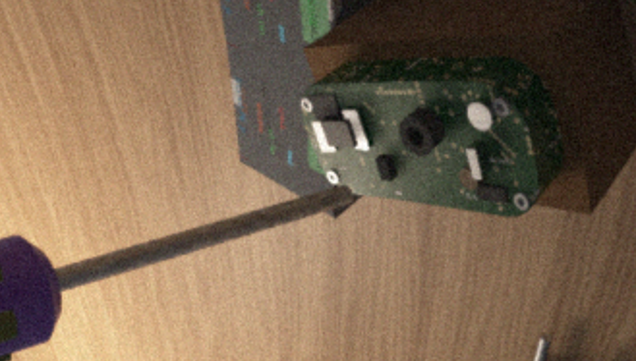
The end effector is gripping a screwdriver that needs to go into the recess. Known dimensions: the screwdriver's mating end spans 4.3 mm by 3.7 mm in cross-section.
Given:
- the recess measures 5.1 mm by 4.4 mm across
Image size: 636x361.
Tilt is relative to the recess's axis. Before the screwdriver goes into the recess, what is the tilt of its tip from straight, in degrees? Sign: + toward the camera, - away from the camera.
-9°
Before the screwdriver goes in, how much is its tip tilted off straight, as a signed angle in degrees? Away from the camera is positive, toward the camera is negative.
+9°
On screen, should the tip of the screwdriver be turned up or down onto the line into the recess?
up
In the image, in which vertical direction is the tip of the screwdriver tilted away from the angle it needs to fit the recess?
Down
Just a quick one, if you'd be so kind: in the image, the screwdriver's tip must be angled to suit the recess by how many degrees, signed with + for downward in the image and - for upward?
-15°
